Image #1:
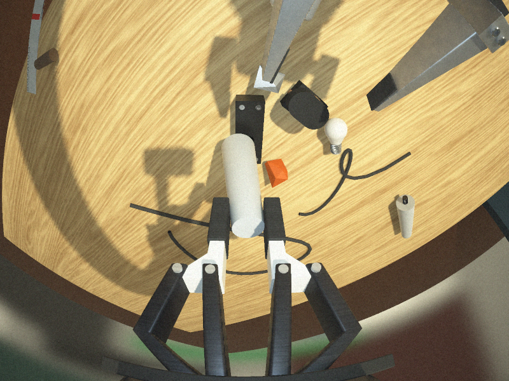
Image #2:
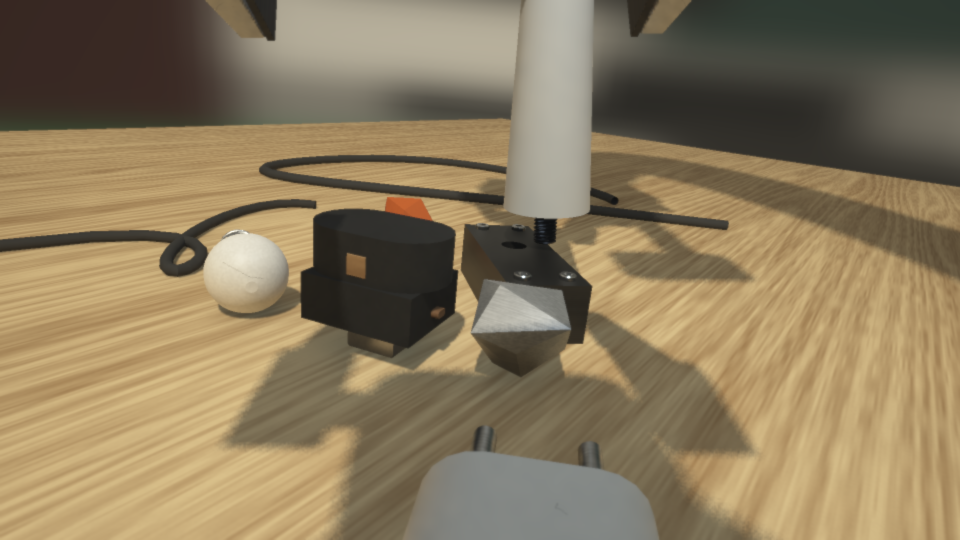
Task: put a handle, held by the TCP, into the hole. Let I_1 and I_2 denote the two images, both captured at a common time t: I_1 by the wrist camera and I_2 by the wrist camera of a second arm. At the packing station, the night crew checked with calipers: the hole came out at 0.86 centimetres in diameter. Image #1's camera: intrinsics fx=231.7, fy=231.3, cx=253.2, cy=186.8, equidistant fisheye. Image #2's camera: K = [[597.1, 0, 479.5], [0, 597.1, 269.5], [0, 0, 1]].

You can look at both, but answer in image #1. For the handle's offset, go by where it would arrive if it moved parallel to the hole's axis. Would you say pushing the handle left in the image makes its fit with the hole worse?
Yes
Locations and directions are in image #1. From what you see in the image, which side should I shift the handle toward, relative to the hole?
The right
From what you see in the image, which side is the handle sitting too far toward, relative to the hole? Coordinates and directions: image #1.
The left
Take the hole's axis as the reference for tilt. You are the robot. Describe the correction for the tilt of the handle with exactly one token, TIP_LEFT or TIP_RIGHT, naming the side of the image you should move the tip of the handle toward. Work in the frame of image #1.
TIP_RIGHT
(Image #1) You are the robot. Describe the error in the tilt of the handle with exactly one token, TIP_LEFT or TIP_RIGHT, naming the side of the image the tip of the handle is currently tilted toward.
TIP_LEFT
